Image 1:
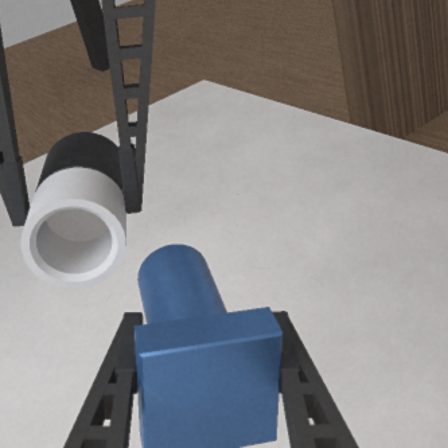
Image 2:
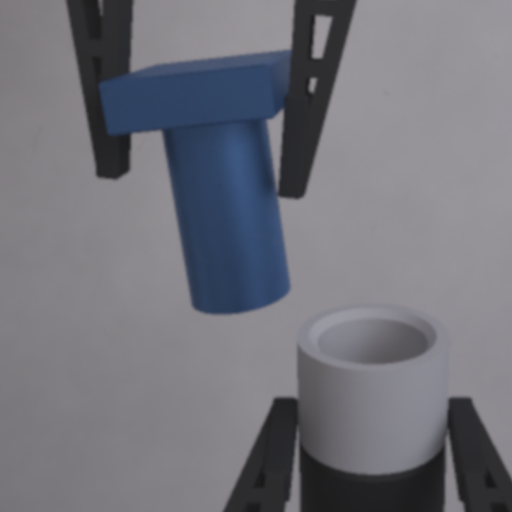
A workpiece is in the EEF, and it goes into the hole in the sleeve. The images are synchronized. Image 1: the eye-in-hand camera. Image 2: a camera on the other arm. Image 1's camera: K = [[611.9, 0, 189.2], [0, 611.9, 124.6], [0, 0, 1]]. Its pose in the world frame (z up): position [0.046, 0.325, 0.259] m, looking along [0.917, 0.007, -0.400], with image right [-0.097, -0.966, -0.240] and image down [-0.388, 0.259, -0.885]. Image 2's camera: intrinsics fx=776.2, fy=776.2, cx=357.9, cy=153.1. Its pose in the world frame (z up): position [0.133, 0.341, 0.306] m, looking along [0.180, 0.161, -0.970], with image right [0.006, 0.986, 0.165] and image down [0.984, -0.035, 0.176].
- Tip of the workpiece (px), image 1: [173, 275]
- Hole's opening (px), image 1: [73, 245]
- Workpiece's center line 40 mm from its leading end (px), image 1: [205, 376]
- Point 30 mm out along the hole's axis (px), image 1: [62, 313]
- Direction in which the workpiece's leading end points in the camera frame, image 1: [-0.20, -0.35, 0.92]
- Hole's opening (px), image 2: [372, 333]
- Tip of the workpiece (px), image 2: [241, 293]
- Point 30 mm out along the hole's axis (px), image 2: [373, 182]
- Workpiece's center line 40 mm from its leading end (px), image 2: [211, 101]
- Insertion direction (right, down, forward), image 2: [0.00, 0.98, 0.21]
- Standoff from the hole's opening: 3.4 mm
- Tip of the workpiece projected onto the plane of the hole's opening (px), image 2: [242, 309]
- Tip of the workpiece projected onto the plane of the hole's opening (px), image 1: [172, 268]

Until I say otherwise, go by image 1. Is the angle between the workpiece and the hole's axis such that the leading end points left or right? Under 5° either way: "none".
Left

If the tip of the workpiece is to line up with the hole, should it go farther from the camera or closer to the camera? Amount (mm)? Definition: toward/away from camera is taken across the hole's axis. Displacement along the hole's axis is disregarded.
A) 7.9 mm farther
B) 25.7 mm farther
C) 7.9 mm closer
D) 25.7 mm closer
C

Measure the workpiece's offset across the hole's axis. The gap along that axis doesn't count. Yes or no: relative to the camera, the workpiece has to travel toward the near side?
Yes

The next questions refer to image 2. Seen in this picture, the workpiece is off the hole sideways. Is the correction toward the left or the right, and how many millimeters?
Toward the right, 25.8 mm

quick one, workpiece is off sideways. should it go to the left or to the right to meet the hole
to the right
